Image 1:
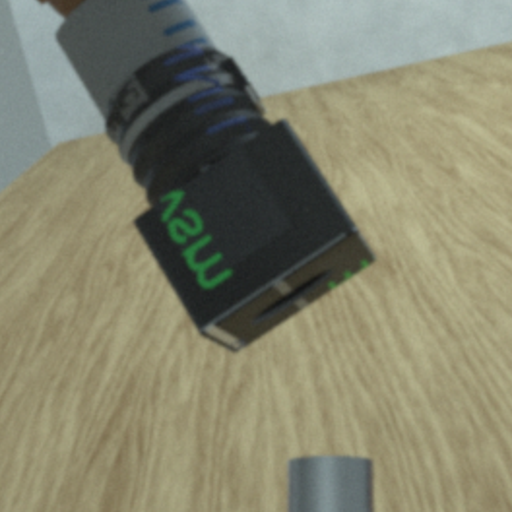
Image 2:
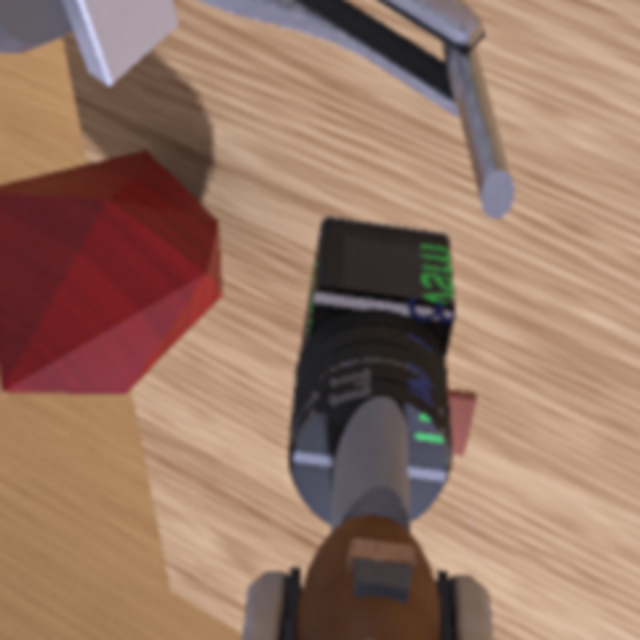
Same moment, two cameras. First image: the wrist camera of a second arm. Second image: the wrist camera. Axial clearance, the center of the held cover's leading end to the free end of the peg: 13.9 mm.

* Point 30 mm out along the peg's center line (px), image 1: [330, 246]
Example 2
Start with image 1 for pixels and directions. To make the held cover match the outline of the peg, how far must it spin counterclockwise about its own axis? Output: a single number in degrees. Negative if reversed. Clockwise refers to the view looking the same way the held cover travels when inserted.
15.8
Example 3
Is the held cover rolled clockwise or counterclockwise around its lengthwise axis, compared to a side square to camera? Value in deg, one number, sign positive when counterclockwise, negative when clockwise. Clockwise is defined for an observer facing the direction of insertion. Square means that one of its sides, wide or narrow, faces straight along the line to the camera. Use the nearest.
-5.1
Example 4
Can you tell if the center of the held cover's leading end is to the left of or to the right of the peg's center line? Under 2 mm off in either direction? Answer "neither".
Left
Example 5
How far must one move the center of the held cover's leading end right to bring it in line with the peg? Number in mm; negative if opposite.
4.5
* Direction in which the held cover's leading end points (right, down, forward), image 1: [0.52, 0.83, -0.21]
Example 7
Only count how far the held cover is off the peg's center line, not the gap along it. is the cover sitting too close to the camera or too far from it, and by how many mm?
too close to the camera, 17.3 mm
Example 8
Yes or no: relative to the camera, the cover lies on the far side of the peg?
No
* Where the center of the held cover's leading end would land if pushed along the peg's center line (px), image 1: [291, 411]
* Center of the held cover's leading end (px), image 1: [293, 296]
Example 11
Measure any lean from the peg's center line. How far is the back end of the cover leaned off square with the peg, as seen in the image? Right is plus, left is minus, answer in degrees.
-31.1°
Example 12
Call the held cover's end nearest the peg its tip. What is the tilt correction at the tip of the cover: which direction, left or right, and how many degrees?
Left, 31.1°
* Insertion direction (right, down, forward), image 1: [0.00, 0.93, -0.38]
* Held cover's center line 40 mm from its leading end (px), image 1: [124, 27]
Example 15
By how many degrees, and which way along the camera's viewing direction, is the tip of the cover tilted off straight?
7.6° away from the camera
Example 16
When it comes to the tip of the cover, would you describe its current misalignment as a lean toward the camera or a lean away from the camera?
Away
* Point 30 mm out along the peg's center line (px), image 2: [556, 421]
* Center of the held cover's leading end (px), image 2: [371, 304]
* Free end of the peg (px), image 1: [330, 460]
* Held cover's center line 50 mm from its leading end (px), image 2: [368, 607]
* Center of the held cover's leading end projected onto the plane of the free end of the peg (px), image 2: [351, 201]
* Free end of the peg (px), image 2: [497, 195]
